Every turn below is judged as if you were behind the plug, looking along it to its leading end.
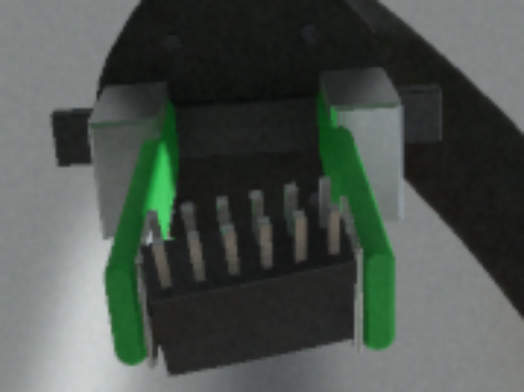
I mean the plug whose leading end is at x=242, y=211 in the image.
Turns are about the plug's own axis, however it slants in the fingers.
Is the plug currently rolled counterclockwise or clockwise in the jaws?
clockwise
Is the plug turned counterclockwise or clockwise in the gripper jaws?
clockwise
